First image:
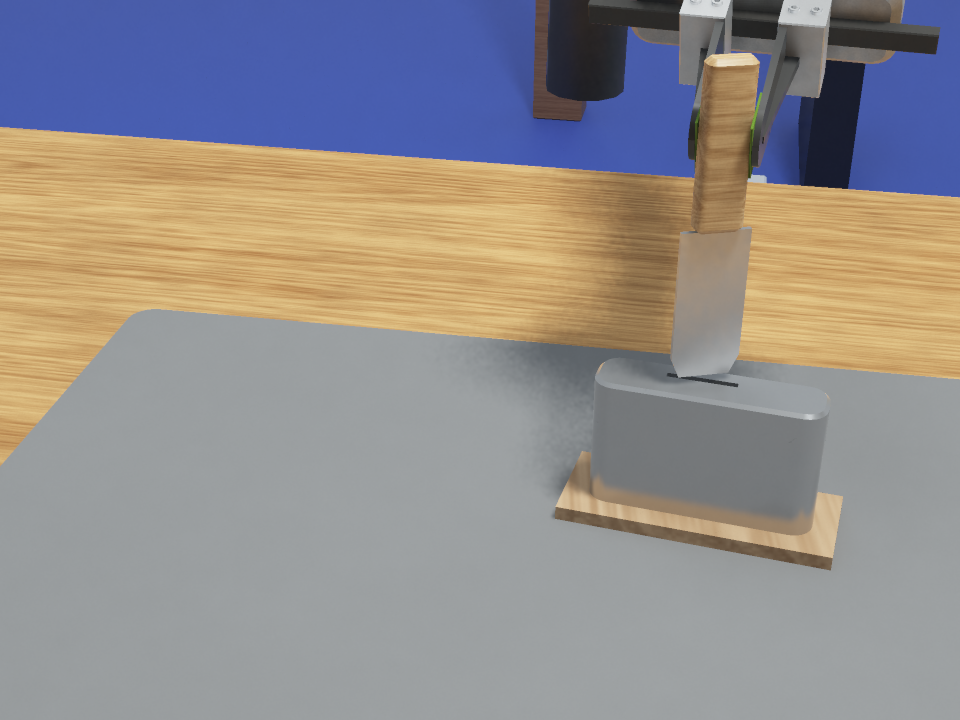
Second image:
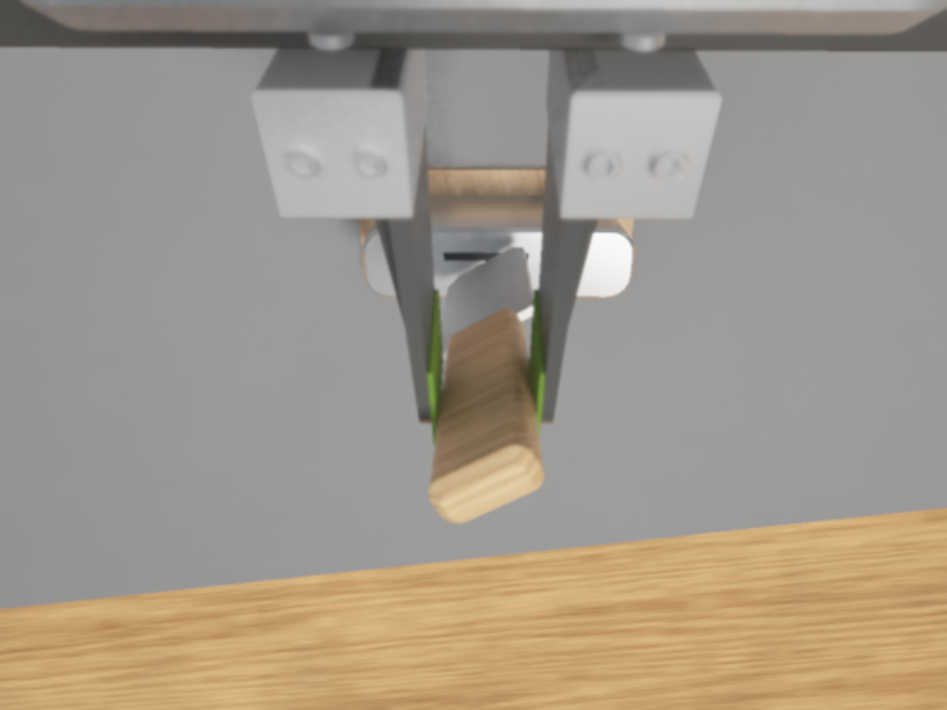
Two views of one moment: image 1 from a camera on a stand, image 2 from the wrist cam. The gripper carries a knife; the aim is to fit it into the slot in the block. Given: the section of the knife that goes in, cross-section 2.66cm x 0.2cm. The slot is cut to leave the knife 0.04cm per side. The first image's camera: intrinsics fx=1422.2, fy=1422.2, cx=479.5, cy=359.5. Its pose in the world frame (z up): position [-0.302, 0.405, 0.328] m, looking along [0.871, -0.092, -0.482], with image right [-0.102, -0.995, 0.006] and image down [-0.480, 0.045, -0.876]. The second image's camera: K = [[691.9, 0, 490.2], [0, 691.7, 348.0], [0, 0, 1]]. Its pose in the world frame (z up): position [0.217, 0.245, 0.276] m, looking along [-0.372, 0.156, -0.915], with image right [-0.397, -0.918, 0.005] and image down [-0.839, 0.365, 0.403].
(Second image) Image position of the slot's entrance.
(486, 256)
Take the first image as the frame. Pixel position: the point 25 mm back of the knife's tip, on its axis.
(708, 315)
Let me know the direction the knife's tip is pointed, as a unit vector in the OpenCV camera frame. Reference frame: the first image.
[-0.01, 0.88, 0.48]
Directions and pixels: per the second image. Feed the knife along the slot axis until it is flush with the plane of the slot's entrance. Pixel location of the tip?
(486, 260)
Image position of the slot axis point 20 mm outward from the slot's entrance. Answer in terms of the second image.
(486, 275)
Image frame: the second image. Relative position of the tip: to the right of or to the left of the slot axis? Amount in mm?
0.2 mm right
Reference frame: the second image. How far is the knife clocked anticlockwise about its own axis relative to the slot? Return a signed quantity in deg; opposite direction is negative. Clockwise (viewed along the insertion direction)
29
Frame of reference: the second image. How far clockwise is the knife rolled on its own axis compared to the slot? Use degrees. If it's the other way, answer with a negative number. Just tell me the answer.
-29
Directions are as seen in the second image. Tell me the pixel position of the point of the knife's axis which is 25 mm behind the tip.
(486, 287)
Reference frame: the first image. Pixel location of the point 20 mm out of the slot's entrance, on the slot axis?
(706, 333)
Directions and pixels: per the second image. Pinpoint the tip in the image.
(486, 262)
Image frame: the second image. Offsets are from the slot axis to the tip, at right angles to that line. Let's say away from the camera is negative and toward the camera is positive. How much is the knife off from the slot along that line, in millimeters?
-1.0 mm
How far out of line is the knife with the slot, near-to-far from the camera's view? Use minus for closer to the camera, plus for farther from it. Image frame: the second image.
+1.0 mm
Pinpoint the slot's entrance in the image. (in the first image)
(702, 380)
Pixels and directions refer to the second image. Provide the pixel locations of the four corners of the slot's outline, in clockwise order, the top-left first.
(443, 252), (528, 252), (528, 261), (443, 261)
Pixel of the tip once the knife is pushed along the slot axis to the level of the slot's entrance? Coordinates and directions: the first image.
(702, 381)
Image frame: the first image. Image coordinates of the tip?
(702, 374)
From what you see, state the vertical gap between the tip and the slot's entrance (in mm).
3.0
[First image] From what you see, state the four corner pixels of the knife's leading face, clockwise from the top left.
(677, 376), (727, 371), (728, 372), (678, 377)
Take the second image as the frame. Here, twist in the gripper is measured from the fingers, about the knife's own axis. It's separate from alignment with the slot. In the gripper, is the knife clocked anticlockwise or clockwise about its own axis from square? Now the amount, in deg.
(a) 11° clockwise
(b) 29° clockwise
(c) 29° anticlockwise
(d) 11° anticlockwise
c
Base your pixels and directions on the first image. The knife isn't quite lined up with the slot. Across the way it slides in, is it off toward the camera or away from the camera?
toward
